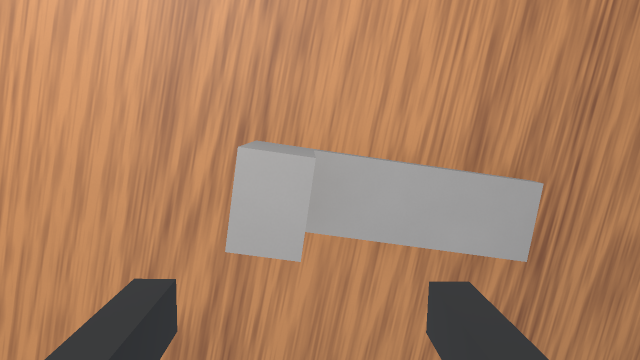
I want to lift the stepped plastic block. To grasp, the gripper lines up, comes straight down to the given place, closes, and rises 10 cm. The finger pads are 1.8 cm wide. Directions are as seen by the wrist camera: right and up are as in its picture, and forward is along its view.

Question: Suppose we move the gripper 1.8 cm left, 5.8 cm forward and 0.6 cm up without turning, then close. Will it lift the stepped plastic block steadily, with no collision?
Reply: No

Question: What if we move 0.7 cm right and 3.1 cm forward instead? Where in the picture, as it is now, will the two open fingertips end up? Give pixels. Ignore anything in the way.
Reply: (221, 281) and (425, 283)

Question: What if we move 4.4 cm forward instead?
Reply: (212, 274) and (401, 276)

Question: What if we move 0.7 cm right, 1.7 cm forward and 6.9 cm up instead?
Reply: (212, 100) and (434, 105)

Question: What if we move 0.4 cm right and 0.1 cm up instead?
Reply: (190, 300) and (440, 301)

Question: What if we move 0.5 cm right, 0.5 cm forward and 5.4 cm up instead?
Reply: (196, 139) and (438, 144)

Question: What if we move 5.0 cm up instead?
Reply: (177, 149) and (426, 154)

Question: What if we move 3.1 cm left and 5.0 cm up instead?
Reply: (79, 150) and (331, 154)
